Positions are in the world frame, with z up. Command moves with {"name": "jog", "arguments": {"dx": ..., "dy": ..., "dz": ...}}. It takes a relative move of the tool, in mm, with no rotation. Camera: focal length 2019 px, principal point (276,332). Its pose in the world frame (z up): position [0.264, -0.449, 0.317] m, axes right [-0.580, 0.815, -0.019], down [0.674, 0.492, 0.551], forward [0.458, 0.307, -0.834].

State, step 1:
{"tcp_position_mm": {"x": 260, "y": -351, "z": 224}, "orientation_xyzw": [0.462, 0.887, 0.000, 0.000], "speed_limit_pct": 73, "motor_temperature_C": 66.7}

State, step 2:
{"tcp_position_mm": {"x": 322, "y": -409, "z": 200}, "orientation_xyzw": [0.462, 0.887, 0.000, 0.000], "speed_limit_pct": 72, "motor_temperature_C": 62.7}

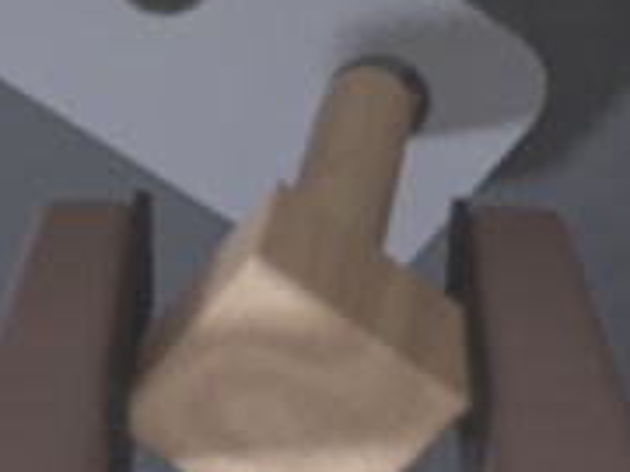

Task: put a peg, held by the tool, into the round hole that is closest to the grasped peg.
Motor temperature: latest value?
62.7 C

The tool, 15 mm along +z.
{"name": "jog", "arguments": {"dx": 0, "dy": 0, "dz": 15}}

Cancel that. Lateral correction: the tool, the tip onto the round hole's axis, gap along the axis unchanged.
{"name": "jog", "arguments": {"dx": 0, "dy": 1, "dz": 0}}
